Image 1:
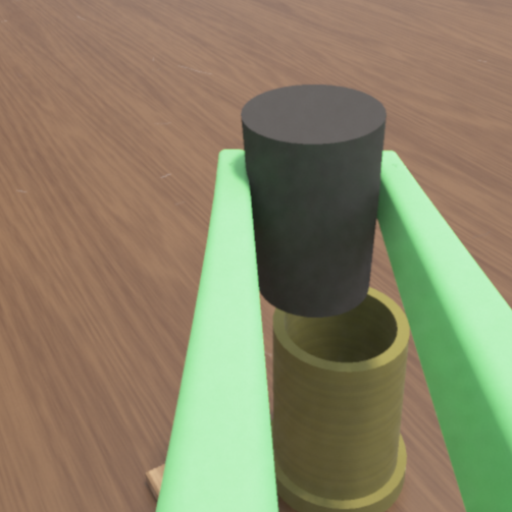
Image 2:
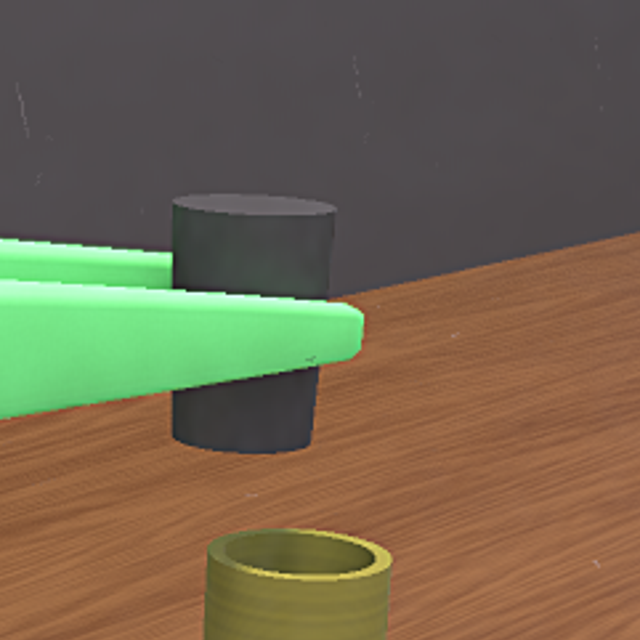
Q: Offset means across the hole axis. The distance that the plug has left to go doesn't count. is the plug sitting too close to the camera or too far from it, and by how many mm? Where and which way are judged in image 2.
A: too far from the camera, 2.6 mm
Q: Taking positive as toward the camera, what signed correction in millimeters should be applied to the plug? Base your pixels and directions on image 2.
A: +2.6 mm
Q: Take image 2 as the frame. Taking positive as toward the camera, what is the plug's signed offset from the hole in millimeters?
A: -2.6 mm
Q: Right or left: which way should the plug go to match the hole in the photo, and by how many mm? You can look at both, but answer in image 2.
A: Right, 9.9 mm
